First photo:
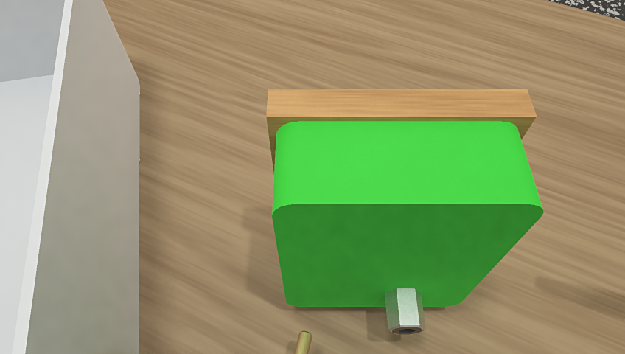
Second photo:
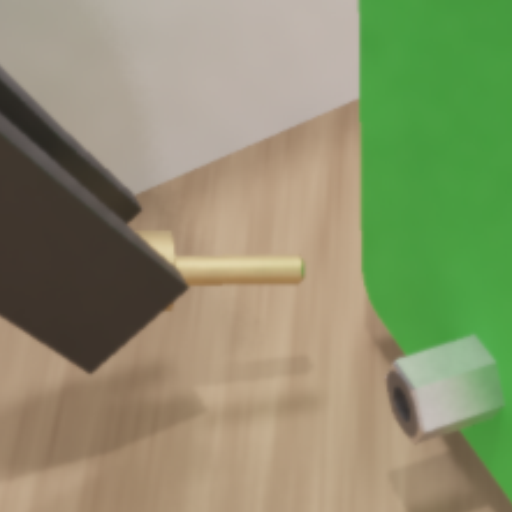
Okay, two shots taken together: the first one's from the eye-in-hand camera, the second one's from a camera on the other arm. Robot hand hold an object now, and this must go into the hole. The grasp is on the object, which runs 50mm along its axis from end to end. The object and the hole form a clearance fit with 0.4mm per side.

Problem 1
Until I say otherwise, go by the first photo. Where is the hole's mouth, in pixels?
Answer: [407, 330]
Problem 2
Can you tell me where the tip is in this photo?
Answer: [306, 333]
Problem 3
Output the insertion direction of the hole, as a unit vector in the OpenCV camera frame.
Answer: [0.00, -0.84, 0.54]
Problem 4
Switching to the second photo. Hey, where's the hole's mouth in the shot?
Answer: [402, 403]
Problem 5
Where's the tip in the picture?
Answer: [302, 269]
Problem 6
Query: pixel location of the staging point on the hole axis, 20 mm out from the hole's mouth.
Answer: [251, 453]
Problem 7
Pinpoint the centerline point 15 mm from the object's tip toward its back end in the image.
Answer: [192, 270]
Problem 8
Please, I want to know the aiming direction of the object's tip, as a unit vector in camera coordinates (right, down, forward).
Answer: [0.98, -0.03, 0.18]
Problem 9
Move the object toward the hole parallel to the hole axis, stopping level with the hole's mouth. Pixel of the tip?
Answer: [306, 268]
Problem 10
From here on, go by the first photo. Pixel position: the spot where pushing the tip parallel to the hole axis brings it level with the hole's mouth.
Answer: [306, 331]
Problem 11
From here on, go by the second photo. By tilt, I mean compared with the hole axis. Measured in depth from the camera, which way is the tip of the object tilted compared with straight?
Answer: Toward the camera
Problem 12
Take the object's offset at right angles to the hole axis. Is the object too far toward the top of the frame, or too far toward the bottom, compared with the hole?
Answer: Too far toward the top
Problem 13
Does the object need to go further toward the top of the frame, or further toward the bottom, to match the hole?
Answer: Further toward the bottom
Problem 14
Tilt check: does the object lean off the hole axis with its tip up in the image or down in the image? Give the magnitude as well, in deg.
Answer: Down, 16 deg
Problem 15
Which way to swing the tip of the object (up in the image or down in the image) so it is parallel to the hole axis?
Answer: Up
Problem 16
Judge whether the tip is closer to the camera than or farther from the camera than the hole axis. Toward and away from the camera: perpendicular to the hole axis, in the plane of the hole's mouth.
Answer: Farther
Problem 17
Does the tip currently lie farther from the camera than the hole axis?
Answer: Yes
